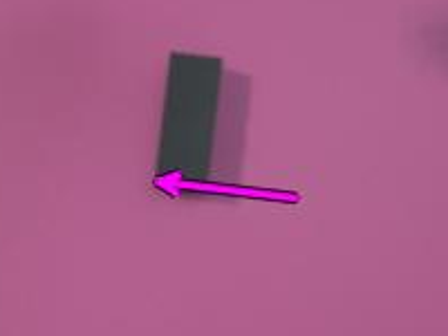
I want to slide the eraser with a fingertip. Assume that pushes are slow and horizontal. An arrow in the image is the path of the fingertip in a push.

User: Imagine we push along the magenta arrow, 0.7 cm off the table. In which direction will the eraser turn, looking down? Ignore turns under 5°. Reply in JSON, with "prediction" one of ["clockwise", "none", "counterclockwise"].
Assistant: {"prediction": "clockwise"}
